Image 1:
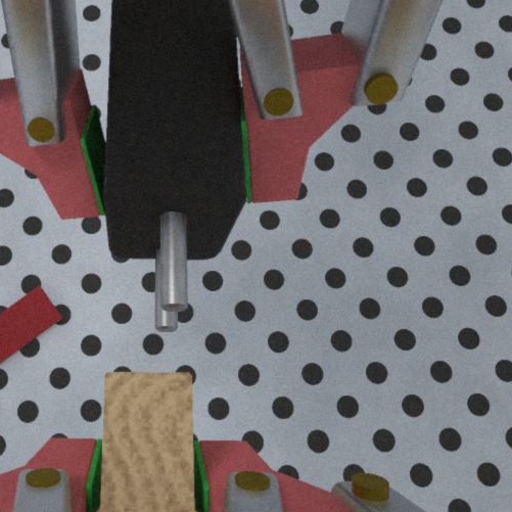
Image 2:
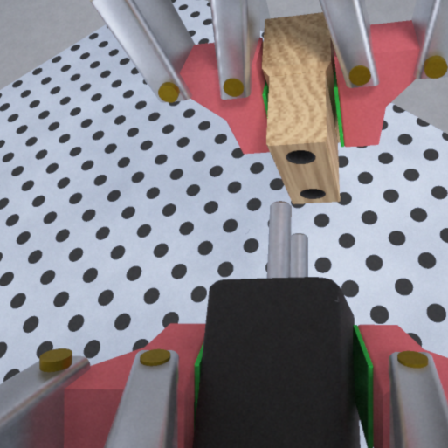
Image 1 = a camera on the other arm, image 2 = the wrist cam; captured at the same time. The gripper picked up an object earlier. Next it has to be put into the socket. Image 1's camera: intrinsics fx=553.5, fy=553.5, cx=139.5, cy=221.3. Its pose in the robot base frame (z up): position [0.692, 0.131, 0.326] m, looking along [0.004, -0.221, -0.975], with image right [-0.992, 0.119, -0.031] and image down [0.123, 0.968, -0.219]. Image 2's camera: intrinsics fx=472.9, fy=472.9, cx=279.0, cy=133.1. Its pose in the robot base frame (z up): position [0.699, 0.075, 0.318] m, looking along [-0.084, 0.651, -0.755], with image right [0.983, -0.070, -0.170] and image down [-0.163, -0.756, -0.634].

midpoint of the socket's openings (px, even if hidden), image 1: (148, 381)
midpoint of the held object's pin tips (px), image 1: (169, 321)
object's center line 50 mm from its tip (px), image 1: (168, 80)
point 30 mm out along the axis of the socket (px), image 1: (149, 215)
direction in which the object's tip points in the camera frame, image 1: [-0.01, 0.93, -0.36]
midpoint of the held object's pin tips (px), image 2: (290, 221)
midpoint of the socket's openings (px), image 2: (307, 177)
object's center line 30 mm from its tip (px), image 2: (287, 375)
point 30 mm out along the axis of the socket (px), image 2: (307, 316)
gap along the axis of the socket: 10.3 mm
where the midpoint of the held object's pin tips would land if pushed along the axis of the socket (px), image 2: (291, 178)
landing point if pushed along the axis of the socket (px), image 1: (170, 382)
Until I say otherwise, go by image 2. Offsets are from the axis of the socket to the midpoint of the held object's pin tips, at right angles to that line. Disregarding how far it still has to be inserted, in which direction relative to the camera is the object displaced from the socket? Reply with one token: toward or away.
away
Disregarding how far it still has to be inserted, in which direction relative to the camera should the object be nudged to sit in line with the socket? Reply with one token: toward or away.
toward
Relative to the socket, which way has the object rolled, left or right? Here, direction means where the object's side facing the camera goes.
left
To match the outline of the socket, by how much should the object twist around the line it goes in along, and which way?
Clockwise, 2°.
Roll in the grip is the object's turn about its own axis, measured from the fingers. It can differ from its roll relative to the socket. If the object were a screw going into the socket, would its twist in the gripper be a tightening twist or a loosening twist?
It would be a loosening twist of 13 degrees.
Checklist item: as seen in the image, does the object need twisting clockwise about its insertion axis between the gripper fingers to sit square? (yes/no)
Yes
